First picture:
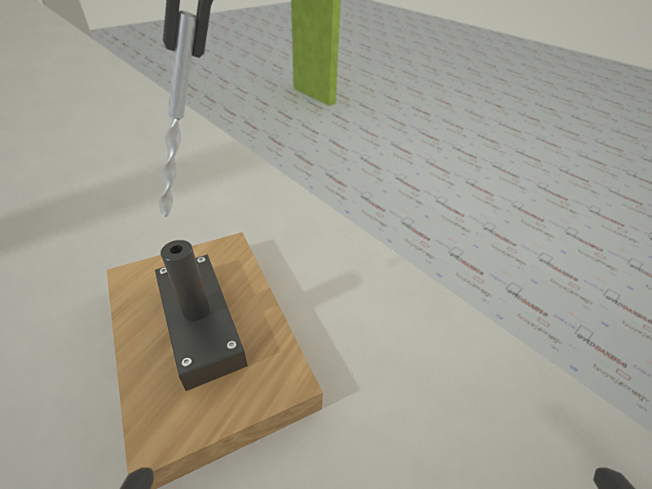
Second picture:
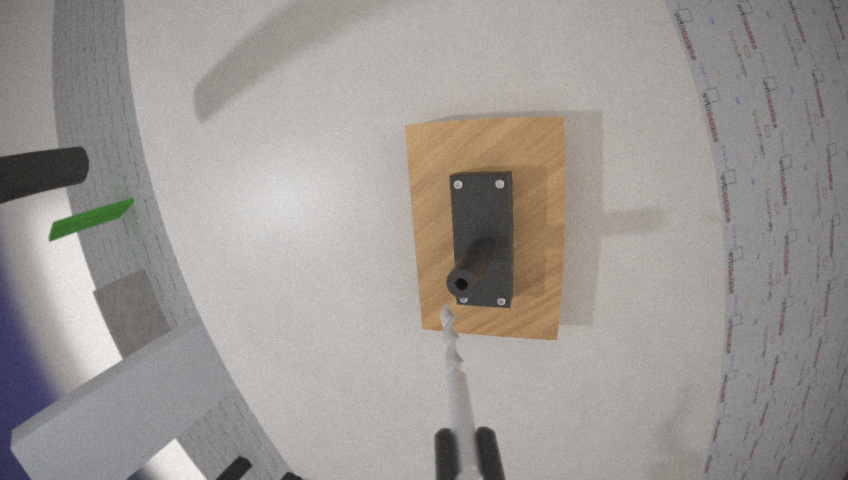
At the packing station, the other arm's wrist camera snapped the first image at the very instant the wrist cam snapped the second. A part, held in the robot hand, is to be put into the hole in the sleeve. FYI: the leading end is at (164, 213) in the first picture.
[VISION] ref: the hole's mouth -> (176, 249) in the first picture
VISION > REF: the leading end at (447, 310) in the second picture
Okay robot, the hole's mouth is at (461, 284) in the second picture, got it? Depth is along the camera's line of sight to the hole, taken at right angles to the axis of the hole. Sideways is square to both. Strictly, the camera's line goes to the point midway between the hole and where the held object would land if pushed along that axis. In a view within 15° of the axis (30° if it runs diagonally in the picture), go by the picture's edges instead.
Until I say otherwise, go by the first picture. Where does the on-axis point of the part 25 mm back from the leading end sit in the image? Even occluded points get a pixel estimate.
(169, 164)
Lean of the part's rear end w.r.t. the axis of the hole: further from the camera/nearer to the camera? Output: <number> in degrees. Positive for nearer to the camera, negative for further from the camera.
-1
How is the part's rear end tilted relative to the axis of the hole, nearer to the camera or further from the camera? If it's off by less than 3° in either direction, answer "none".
none
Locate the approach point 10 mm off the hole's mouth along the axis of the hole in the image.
(171, 234)
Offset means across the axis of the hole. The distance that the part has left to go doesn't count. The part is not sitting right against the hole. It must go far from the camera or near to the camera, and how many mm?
Far from the camera, by 1.2 mm.
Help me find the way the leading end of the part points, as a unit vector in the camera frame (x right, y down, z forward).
[-0.32, 0.80, 0.51]
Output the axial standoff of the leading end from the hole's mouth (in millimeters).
24.6
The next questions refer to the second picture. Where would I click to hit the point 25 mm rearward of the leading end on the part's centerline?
(451, 341)
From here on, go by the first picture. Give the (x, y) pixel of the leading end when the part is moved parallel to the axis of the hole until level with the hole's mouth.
(176, 251)
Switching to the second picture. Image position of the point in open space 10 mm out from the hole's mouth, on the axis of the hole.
(456, 293)
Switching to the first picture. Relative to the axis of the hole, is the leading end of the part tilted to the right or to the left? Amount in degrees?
20° left
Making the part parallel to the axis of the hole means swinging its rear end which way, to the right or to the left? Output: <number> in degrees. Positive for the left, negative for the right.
20
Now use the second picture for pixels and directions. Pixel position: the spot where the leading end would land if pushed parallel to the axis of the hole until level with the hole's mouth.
(461, 286)
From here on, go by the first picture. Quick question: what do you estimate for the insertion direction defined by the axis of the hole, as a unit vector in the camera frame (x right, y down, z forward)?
[-0.03, 0.73, 0.68]
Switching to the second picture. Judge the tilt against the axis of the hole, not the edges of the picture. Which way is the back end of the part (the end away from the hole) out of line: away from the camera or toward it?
Toward it
